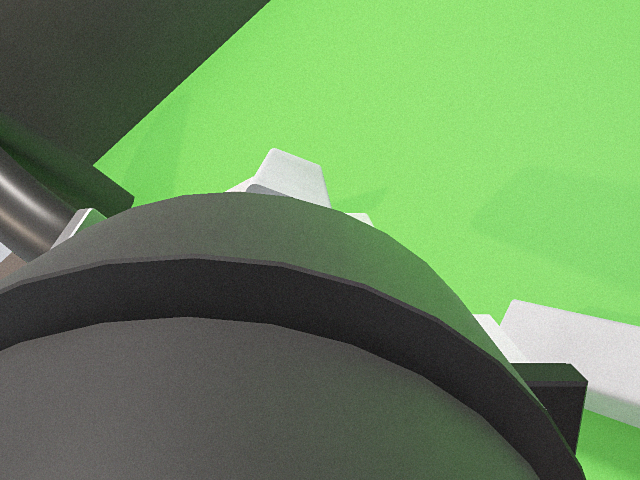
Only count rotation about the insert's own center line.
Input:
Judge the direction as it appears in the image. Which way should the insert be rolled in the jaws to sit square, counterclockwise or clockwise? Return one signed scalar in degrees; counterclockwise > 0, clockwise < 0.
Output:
19.8

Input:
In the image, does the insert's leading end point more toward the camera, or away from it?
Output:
away

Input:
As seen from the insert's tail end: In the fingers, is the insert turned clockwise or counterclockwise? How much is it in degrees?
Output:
clockwise, 19.8°
